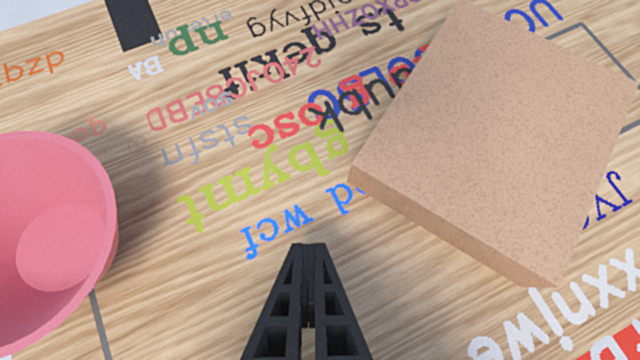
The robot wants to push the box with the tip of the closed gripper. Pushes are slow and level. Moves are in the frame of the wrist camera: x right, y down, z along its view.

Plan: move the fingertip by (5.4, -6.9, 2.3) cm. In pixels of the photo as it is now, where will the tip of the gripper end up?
(417, 108)

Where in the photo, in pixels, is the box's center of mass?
(488, 133)

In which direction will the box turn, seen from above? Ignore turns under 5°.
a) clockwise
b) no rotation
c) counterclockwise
a
